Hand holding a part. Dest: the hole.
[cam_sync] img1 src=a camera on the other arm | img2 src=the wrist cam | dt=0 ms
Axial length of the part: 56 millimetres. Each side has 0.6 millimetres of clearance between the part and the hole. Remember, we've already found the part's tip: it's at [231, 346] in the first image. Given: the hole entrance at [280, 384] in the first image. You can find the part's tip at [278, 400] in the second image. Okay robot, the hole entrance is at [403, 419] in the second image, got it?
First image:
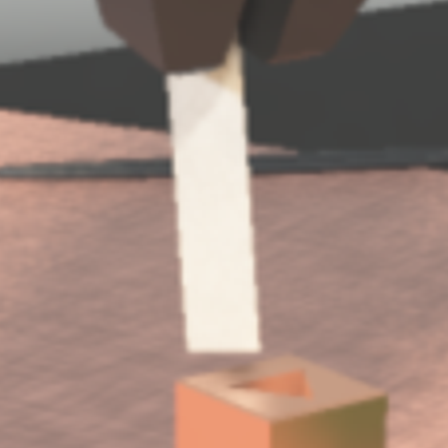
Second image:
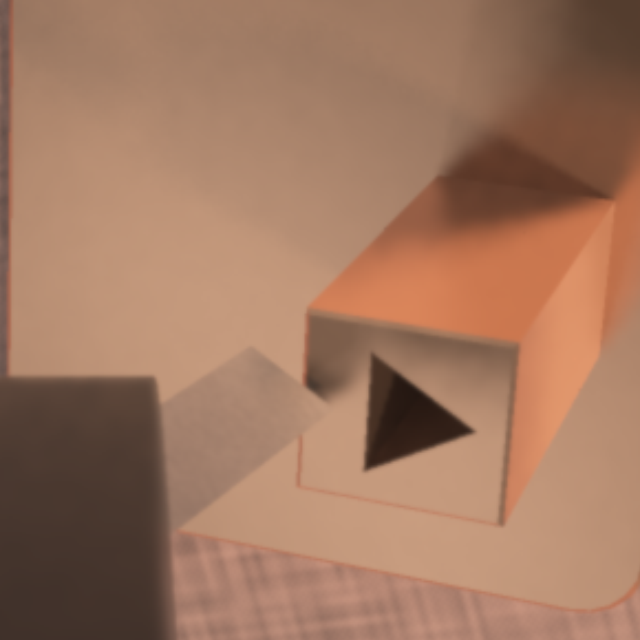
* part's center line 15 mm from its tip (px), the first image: [221, 210]
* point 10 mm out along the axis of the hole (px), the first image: [279, 294]
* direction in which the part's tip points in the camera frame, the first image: [0.08, 0.98, 0.18]
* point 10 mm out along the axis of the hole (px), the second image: [366, 468]
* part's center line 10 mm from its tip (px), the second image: [219, 442]
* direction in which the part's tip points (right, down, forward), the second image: [0.43, -0.24, 0.87]
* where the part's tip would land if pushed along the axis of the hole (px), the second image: [286, 392]
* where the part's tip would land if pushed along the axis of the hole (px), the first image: [231, 362]
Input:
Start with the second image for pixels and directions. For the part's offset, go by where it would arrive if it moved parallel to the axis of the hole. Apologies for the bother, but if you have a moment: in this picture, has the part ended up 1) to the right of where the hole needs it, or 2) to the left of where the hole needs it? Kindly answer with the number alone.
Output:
2
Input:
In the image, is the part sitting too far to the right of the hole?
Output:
No
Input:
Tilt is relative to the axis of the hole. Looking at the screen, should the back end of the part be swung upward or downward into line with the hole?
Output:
downward
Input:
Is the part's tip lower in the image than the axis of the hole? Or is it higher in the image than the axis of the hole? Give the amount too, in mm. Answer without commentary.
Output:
1 mm higher
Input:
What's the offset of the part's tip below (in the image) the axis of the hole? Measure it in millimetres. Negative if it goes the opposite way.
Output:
-1
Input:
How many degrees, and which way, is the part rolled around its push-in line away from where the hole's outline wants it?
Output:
4° counterclockwise.
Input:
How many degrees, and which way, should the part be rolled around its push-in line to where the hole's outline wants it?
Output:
4° clockwise.
